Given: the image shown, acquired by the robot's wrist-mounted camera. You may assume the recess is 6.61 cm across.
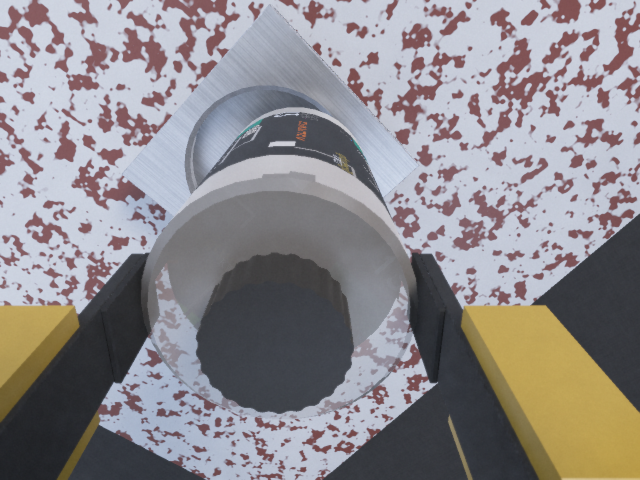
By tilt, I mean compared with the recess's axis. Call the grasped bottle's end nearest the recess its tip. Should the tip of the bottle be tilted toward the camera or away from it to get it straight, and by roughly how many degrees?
Toward the camera, 3°
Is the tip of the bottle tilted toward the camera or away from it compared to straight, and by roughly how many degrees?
Away from the camera, 3°
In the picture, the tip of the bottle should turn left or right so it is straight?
left
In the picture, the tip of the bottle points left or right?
right
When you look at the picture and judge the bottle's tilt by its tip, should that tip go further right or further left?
The tip should go further left.
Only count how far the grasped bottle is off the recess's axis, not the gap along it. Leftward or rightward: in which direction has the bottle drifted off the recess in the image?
Rightward
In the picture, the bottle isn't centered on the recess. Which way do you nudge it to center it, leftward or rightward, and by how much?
Leftward, 12 mm
